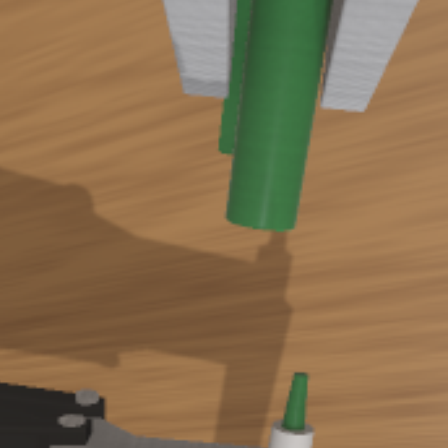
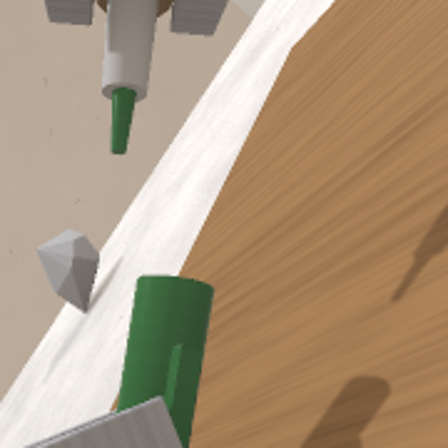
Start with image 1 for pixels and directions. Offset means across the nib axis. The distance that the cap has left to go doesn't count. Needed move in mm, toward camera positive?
9.0 mm
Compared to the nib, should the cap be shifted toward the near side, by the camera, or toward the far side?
Toward the near side, 9.0 mm.
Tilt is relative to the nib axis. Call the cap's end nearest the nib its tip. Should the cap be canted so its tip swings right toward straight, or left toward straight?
Right
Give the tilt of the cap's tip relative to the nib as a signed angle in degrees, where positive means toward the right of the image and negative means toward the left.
-2°
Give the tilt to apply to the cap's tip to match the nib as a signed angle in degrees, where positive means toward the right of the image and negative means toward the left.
+2°
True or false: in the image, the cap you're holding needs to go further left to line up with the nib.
False
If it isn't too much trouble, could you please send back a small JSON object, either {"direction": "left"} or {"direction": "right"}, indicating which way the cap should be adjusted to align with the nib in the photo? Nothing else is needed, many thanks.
{"direction": "right"}
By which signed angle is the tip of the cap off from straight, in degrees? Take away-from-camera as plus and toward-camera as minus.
+3°
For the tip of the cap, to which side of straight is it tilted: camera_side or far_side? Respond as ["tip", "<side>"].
["tip", "far_side"]
